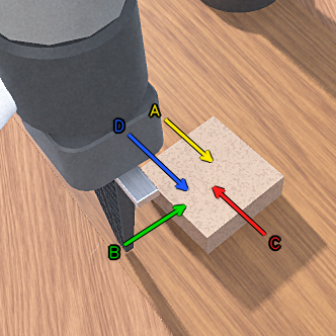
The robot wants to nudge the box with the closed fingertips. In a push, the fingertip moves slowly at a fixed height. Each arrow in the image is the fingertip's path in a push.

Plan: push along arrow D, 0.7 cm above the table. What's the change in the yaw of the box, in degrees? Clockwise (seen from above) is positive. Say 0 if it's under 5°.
-18
